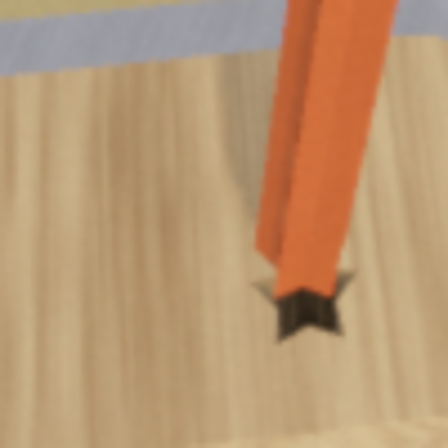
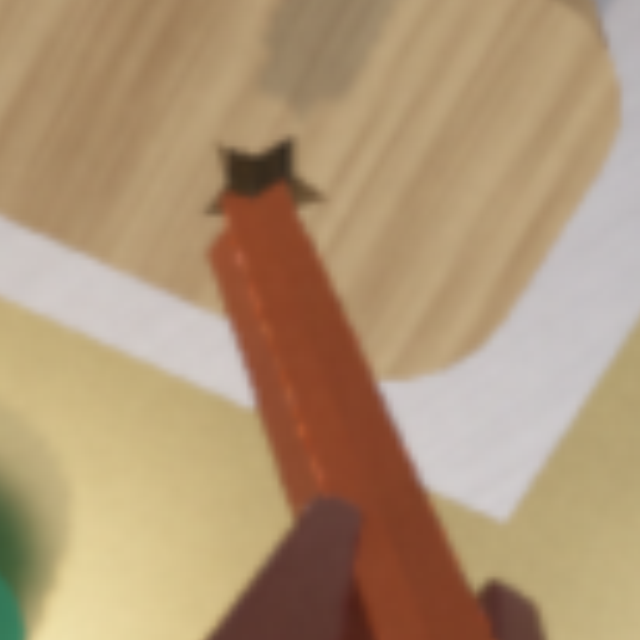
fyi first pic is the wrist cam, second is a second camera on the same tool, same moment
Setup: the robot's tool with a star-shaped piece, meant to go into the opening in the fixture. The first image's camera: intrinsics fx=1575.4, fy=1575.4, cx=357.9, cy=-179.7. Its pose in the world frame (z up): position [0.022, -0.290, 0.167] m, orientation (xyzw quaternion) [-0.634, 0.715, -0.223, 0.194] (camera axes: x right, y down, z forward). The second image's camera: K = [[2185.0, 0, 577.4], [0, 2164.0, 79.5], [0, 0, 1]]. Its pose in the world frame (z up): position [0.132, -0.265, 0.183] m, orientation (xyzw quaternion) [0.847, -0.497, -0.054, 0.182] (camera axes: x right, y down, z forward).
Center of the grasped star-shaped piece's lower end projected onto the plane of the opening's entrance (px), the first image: (302, 292)
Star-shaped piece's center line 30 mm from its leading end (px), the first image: (336, 61)
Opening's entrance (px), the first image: (305, 294)

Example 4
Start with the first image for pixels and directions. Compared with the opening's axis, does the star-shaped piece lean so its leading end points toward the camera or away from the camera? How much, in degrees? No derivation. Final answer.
Toward, 9°
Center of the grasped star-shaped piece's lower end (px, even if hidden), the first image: (299, 263)

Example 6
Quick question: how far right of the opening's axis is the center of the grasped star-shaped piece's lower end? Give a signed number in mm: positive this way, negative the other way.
-0.3
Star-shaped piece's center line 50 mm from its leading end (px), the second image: (383, 550)
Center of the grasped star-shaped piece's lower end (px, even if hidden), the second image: (255, 225)
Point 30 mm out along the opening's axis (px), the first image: (296, 166)
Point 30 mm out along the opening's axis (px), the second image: (241, 374)
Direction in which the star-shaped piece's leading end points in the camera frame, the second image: [-0.27, -0.29, 0.92]
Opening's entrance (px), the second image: (262, 187)

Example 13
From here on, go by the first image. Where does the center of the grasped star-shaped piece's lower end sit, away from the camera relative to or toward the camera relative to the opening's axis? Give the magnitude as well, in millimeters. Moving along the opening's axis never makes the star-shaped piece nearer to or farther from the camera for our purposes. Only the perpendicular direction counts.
Away, 0.2 mm
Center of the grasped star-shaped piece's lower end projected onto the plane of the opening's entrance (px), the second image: (260, 183)

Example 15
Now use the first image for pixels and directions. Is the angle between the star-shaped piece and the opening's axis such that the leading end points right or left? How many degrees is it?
Left, 7°

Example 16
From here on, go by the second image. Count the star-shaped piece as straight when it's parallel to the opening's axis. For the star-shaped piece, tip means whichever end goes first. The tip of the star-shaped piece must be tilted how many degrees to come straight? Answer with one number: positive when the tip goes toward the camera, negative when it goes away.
+5°
